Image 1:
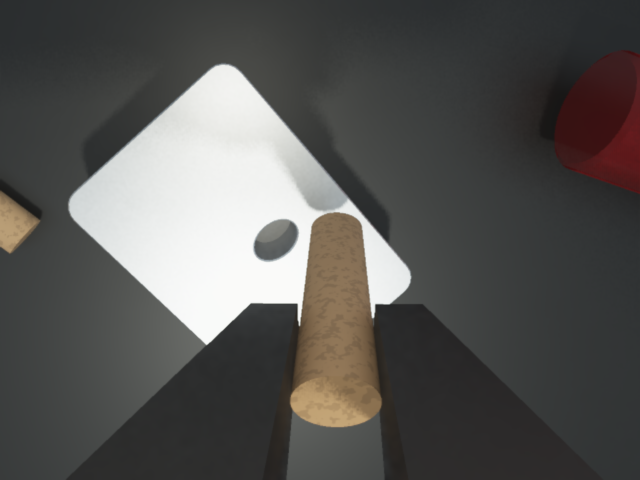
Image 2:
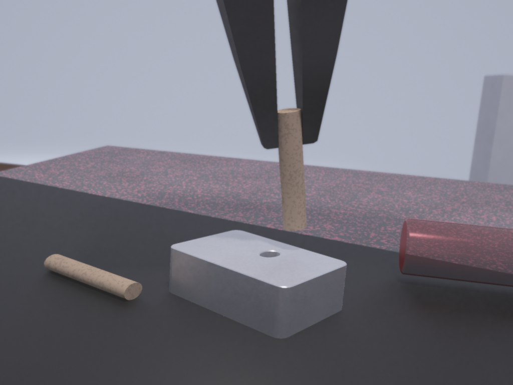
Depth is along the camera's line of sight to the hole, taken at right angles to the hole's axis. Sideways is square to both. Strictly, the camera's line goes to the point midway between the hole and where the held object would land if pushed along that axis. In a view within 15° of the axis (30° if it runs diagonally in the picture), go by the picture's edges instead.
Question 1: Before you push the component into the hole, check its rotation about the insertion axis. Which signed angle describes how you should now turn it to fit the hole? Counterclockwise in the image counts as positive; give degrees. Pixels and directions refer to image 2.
+40°
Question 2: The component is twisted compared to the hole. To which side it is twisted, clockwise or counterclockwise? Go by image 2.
Clockwise
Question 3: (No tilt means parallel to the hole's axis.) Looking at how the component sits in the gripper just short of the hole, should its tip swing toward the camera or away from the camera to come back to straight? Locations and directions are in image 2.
Its tip should swing 11° toward the camera.
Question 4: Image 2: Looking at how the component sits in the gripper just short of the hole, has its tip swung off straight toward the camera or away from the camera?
Its tip has swung 11° away from the camera.
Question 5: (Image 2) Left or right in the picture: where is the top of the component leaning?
Left
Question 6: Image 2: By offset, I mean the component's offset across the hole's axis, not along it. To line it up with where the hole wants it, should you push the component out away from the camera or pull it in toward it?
Pull in
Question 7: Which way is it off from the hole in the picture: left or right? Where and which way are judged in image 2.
Right
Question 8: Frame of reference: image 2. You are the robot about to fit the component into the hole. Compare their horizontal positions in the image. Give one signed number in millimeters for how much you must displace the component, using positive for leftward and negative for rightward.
+10.0 mm
